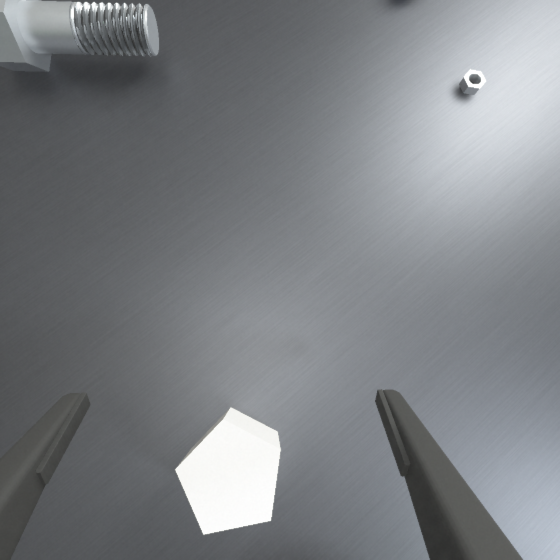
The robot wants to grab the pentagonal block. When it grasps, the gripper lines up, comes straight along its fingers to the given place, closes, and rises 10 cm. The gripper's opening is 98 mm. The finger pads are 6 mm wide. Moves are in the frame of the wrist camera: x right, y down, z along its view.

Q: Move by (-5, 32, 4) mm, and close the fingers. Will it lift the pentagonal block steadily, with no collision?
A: Yes.
